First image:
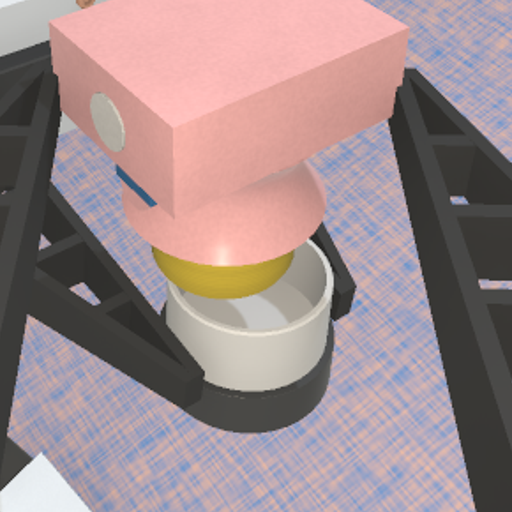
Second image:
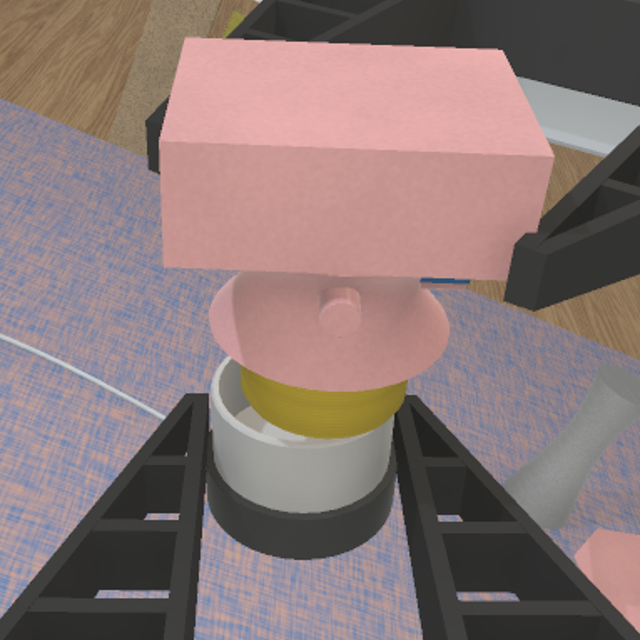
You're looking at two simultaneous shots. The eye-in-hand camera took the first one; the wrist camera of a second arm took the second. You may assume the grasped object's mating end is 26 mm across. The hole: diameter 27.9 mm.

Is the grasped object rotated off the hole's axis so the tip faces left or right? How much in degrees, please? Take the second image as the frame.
left, 1.7°

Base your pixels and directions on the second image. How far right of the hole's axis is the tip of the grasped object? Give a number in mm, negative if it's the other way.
3

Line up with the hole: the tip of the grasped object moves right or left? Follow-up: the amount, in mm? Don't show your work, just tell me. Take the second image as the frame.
left, 3 mm

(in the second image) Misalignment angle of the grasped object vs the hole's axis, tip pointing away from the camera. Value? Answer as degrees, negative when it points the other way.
-0.2

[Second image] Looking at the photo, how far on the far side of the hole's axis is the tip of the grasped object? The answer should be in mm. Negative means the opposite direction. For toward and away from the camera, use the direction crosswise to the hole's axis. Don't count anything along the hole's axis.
-5

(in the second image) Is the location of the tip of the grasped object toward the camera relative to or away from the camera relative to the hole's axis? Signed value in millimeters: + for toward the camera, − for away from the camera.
5
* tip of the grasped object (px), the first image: (222, 249)
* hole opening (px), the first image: (249, 271)
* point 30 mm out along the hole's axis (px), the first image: (258, 138)
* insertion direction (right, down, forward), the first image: [0.00, 0.84, 0.54]
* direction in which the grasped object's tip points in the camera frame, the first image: [0.02, 0.83, 0.55]
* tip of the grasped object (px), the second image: (322, 387)
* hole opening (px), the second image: (303, 384)
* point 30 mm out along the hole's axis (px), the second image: (310, 221)
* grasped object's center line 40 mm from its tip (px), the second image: (344, 149)
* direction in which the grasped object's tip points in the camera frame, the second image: [-0.03, 0.78, 0.63]
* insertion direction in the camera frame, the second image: [0.00, 0.78, 0.63]
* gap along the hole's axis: 3 mm
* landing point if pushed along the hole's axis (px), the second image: (321, 403)
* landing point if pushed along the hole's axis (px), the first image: (221, 262)
